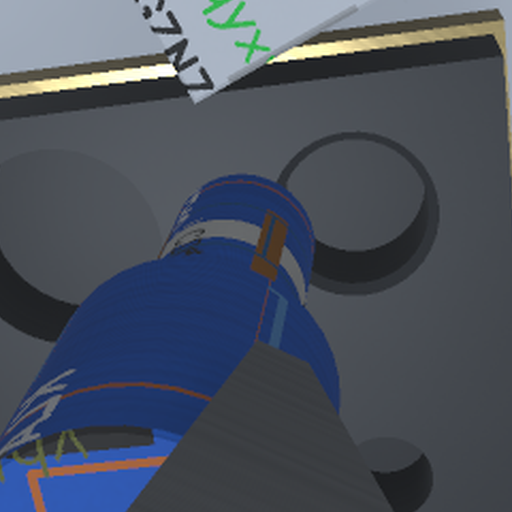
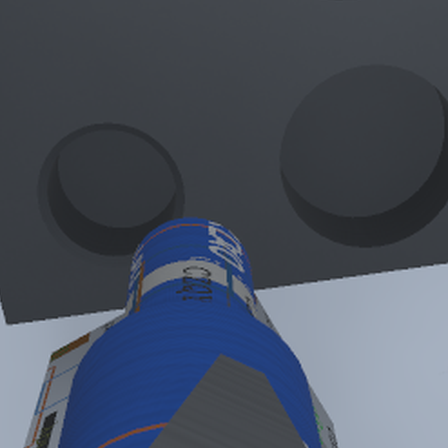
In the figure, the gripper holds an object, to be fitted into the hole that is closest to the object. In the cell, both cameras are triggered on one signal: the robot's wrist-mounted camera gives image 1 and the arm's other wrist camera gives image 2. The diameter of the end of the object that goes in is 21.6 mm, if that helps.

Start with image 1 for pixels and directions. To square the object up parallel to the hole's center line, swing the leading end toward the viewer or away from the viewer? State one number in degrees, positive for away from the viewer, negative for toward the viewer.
1

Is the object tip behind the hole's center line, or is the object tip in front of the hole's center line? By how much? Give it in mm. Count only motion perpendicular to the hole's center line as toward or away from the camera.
2.6 mm in front

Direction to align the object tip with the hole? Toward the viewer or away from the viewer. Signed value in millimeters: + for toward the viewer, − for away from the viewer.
-2.6

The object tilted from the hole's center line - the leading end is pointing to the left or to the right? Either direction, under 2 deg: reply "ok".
ok

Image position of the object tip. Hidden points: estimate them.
(245, 239)

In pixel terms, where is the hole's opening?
(354, 216)

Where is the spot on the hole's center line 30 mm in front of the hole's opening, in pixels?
(351, 274)

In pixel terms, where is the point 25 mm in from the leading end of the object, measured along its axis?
(226, 298)

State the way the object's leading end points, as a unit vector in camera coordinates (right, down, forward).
[0.07, -0.45, 0.89]

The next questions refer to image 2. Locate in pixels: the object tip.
(191, 272)

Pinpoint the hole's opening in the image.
(111, 197)

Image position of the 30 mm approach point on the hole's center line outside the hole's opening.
(97, 248)

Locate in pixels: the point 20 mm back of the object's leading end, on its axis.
(191, 315)

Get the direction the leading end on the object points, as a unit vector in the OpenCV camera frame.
[-0.04, -0.48, 0.88]

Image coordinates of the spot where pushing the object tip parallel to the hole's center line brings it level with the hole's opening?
(193, 220)

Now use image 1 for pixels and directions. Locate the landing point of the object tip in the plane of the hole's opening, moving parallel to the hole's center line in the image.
(259, 186)
